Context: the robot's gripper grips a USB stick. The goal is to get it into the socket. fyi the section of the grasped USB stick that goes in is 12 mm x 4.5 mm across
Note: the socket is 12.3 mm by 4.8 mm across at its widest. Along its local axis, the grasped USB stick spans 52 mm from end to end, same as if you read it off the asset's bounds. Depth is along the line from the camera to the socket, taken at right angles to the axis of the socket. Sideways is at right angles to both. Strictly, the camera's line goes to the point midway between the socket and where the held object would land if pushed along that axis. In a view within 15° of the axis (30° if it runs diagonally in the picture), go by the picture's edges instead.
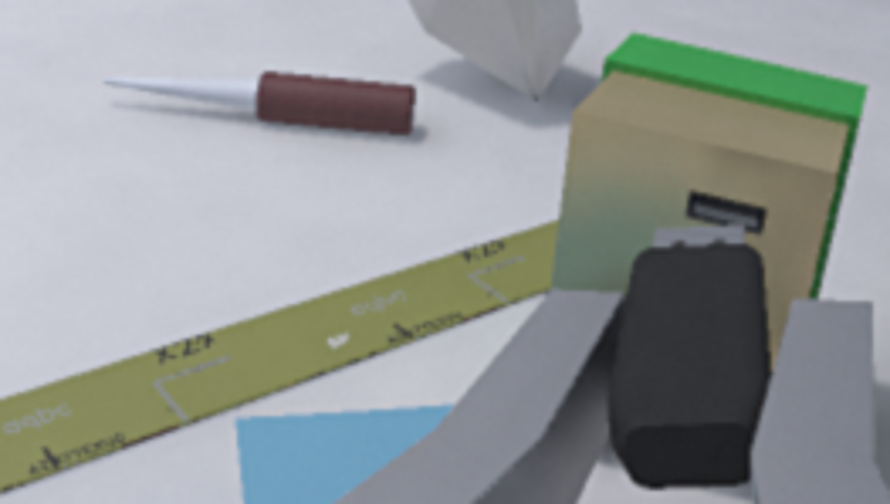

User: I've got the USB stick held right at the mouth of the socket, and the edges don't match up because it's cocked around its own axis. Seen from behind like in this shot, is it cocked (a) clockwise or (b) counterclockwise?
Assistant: b
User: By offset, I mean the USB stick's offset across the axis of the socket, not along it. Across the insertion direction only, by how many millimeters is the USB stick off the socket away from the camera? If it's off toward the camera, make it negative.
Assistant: -4 mm
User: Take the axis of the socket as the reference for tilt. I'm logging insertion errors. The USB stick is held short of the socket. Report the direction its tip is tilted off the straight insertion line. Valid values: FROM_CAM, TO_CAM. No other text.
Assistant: FROM_CAM
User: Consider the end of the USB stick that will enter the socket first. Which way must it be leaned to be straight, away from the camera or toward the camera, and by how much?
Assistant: Toward the camera, 6°
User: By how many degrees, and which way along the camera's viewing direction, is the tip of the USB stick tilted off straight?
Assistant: 6° away from the camera
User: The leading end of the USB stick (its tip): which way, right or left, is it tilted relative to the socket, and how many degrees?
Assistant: Left, 9°
